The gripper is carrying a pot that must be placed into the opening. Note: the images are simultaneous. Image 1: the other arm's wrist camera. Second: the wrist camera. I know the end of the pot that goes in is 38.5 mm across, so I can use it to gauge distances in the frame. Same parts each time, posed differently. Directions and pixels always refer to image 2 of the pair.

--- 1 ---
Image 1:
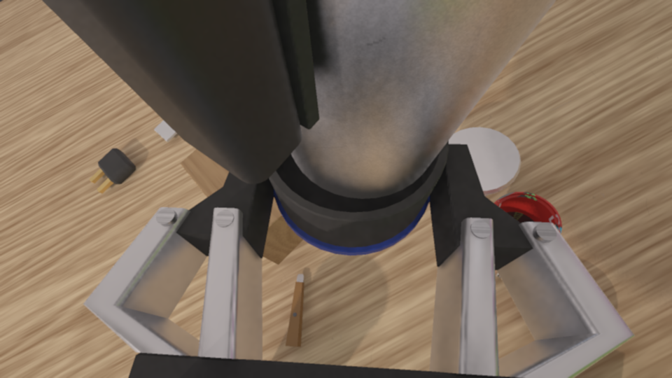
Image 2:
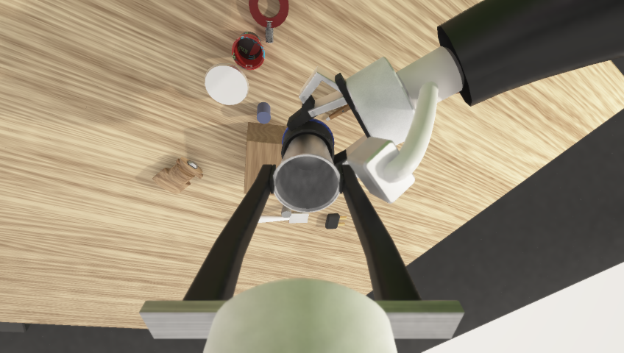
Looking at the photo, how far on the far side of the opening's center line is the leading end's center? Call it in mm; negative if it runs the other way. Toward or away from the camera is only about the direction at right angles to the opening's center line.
-3
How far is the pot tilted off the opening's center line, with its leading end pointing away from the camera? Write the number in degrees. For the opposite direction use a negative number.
0.0
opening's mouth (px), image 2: (307, 154)
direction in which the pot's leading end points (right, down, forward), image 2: [0.00, -0.52, 0.85]

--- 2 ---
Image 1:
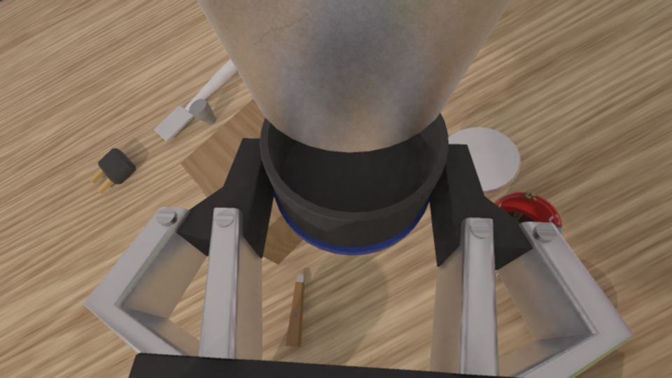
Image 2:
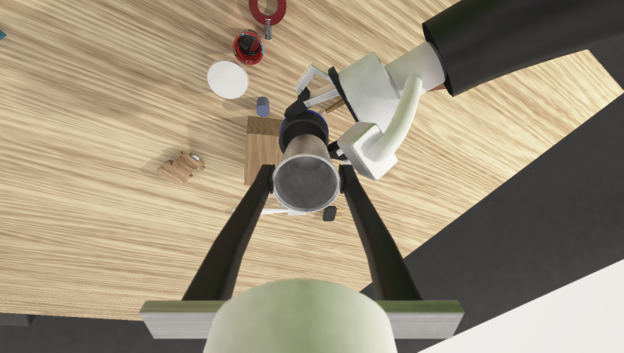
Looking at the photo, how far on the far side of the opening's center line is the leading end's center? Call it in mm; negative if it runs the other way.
-1
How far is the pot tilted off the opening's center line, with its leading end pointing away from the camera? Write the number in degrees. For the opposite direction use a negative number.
0.0
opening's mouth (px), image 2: (303, 142)
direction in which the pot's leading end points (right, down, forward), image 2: [-0.01, -0.53, 0.85]

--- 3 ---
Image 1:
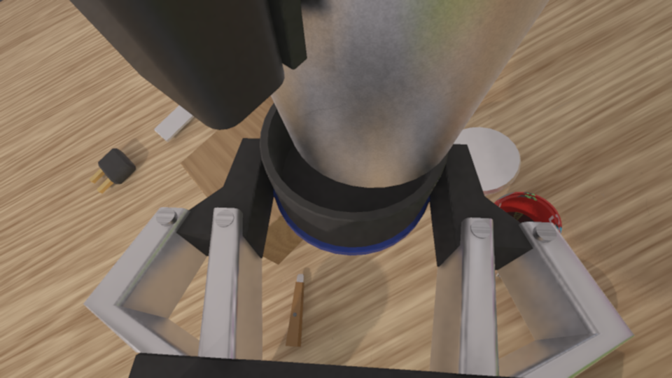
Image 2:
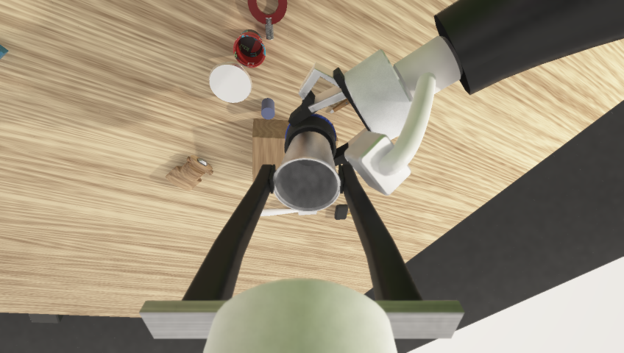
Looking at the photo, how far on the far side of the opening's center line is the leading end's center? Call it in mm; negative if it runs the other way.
-5
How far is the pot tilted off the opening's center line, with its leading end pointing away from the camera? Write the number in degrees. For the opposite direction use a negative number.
-3.6
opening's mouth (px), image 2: (310, 149)
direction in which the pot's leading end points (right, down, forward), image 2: [0.05, -0.60, 0.80]

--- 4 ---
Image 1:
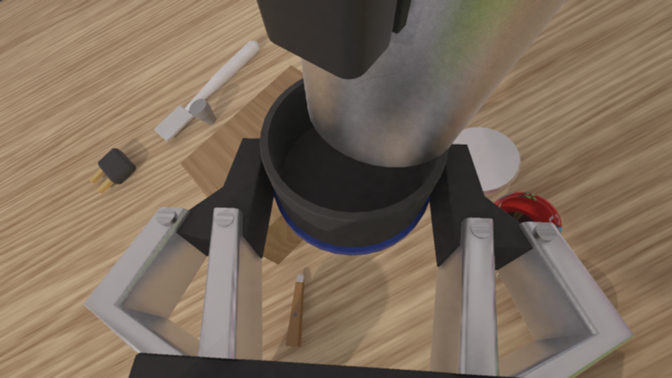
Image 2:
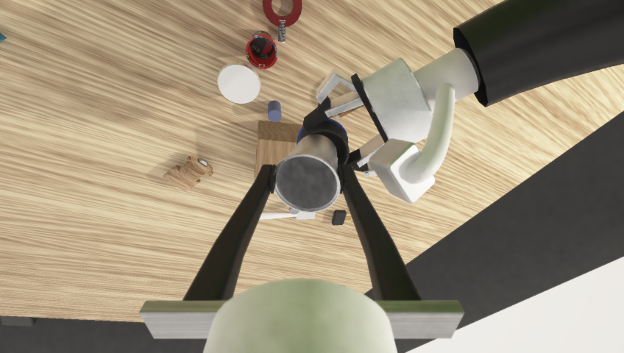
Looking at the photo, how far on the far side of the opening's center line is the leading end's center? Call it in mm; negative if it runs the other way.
-5
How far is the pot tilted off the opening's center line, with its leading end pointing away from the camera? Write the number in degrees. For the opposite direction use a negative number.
+1.1
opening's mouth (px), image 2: (323, 154)
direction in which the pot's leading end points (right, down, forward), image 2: [0.17, -0.53, 0.83]
